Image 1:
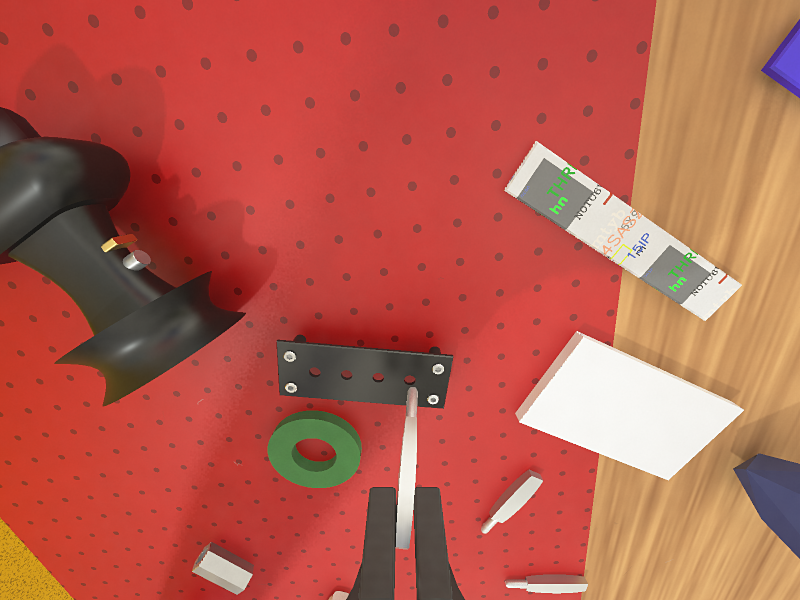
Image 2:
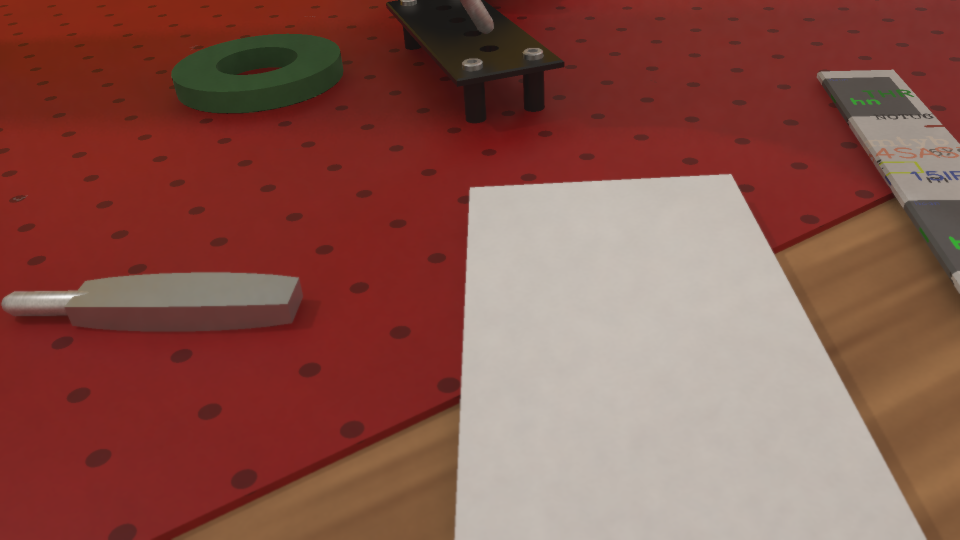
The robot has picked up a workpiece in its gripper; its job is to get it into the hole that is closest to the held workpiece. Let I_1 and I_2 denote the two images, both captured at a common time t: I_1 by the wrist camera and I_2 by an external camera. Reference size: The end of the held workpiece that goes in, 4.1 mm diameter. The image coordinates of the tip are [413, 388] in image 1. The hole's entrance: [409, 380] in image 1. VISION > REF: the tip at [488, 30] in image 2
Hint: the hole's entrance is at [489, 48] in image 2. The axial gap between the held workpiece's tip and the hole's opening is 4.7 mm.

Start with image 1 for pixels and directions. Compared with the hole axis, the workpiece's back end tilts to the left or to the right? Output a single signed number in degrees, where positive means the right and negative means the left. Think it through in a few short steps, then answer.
Tip at [413, 388]
30 mm back along its center line: [406, 473]
If it were straight, that would be at [416, 451]
The difference has a component of 10.7 px to the left
At about 3.18 px/mm, that's 10.7 / 3.18 = 3.4 mm
Its back end leans asin(3.4 / 30) = 7° that way, so its tip points to the right
Final answer: -7
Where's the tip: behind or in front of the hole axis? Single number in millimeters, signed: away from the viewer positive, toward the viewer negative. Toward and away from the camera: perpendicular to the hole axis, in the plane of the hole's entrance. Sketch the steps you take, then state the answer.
Image 1: tip at [413, 388], hole at [409, 380]
Image 2: tip at [488, 30], hole at [489, 48]
Let g be the gap along the axis, d the offset away from image 1's camera, and s the offset to the right in image 1
s ≈ 1.1 mm
In image 1 it looks 3.0 mm out along the axis: 0.59 g + 0.81 d - 0.01 s = 3.0
In image 2 it looks 4.1 mm out along the axis: 0.95 g - 0.14 d - 0.29 s = 4.1
Solving: g = 4.7 mm, d = 0.3 mm
Final answer: 0.3
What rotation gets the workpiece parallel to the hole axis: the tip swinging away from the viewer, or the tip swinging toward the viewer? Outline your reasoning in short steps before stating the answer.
If it were straight, the workpiece would be seen about 37° from end-on
It's seen about 64° from end-on
Its back end leans 64 - 37 = 27° away from the viewer, so its tip points toward the viewer
Final answer: Away
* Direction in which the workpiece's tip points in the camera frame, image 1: [0.10, -0.75, 0.66]
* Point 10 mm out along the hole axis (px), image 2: [486, 6]
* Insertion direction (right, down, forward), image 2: [0.06, 0.83, 0.55]
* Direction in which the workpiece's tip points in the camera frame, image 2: [0.51, 0.65, 0.56]
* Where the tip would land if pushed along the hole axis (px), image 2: [490, 50]
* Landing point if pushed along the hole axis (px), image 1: [412, 381]
